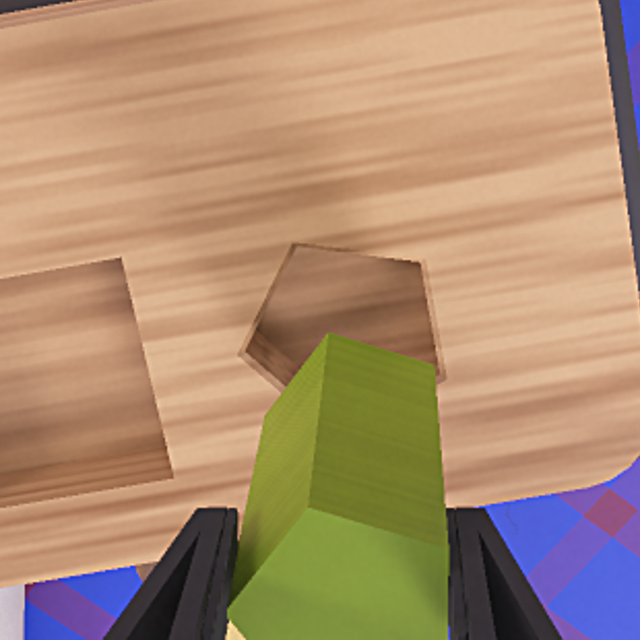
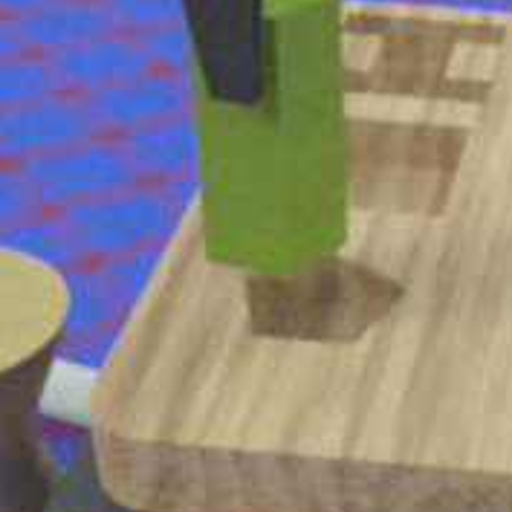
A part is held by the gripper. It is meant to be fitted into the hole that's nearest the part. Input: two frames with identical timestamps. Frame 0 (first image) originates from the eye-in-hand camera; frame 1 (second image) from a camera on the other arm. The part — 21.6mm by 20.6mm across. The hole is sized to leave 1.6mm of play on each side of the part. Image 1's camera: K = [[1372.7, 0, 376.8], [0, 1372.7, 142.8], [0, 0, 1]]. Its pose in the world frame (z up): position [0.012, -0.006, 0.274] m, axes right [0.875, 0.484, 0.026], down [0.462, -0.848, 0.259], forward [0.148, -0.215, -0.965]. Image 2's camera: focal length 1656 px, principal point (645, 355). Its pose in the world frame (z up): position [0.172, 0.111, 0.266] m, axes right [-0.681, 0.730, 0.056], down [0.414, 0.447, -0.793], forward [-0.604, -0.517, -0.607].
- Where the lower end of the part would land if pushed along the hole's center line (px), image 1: (357, 380)

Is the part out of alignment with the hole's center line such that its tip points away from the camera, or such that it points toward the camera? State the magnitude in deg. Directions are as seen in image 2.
Toward, 1.4 degrees

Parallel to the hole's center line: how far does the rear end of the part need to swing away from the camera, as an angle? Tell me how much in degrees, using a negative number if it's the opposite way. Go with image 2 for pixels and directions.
-1.4

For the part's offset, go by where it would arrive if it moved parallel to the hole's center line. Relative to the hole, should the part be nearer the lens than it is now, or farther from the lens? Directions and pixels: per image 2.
Nearer

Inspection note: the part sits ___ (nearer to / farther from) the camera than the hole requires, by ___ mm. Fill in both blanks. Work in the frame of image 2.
Farther from, 2 mm
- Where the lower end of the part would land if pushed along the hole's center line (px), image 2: (278, 293)

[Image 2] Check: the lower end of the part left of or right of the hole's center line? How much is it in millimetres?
Left, 6 mm
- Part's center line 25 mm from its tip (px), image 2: (264, 94)

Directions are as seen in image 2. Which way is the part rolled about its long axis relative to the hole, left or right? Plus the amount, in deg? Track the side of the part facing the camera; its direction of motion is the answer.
Left, 10.0 degrees
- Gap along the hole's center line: 10 mm
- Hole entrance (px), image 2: (317, 296)

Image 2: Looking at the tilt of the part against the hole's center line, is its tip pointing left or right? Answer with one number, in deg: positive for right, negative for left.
-1.8

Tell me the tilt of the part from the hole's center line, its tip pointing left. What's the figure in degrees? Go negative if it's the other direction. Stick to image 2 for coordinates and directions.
1.8
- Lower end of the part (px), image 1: (358, 415)
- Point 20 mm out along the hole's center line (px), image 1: (348, 405)
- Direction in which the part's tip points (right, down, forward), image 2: [-0.08, 0.81, 0.58]
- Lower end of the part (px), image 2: (272, 240)
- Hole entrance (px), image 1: (347, 335)
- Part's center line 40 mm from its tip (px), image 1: (348, 602)
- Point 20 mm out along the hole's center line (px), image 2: (309, 188)
